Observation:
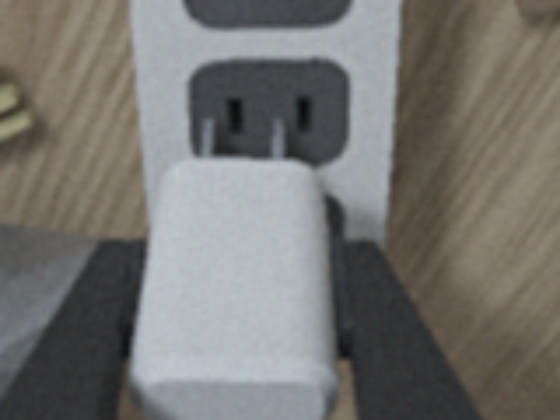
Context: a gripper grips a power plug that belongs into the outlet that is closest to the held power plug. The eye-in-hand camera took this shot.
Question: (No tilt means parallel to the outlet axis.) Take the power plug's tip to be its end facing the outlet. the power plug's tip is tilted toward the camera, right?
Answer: yes
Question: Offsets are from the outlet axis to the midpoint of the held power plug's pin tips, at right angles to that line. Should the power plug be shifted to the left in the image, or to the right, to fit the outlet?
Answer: It should be shifted to the right.
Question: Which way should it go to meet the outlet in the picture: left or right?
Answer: Right
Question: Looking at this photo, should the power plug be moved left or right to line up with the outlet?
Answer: It should be moved right.
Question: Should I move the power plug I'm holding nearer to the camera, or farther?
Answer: I should move it nearer.
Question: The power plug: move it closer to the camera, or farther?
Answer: Closer
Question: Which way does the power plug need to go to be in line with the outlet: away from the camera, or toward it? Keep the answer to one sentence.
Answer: It needs to go toward the camera.
